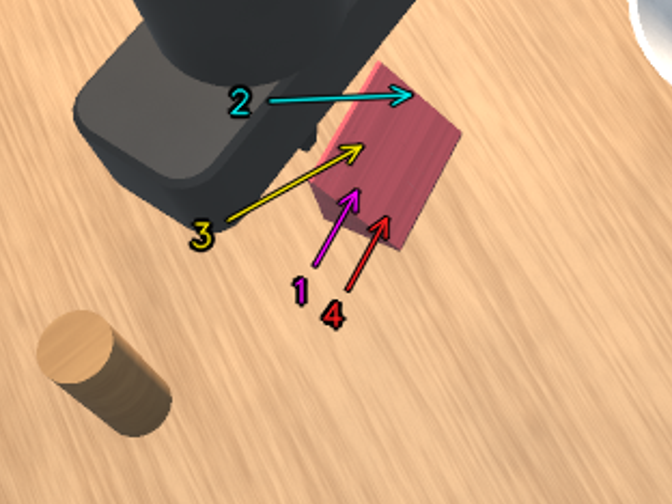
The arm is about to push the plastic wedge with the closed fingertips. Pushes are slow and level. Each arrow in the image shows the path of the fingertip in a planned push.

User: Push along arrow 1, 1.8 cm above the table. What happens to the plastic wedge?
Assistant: It slides along with almost no turn.
